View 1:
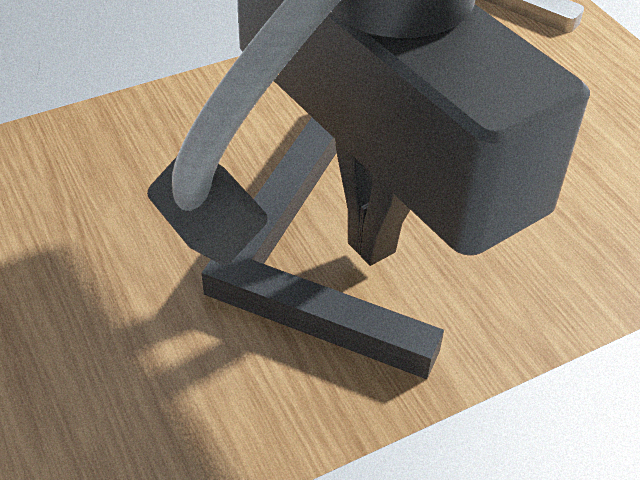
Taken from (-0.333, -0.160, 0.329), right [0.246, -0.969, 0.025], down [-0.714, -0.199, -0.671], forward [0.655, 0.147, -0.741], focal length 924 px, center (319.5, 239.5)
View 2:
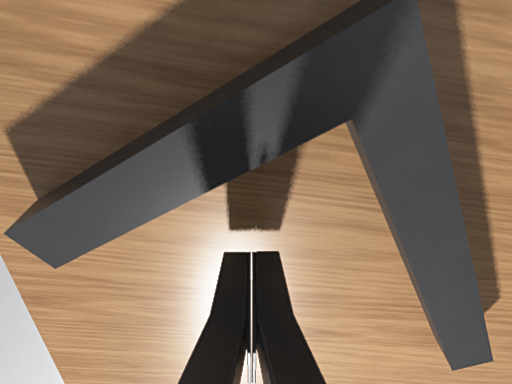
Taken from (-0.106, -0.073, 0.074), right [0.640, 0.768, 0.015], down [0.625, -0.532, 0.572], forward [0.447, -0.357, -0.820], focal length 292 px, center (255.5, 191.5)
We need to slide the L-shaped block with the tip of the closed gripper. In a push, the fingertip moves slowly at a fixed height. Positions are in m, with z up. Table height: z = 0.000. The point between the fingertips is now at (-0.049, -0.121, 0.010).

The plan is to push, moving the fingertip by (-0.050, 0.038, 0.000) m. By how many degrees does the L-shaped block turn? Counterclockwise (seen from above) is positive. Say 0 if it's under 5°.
-17
